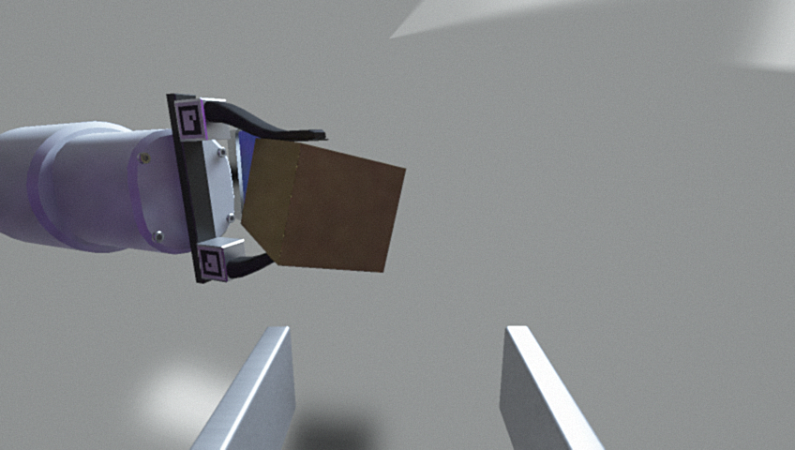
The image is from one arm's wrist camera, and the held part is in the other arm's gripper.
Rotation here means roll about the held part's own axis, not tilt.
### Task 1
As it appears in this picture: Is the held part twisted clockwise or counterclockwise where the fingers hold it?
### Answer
Clockwise
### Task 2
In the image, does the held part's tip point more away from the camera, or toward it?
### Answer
Toward
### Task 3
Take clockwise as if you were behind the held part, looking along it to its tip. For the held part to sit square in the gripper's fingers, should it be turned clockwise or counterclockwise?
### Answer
Clockwise
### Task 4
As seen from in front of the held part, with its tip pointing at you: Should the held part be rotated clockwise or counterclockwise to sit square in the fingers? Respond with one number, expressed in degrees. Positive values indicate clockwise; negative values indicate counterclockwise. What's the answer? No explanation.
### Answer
-16
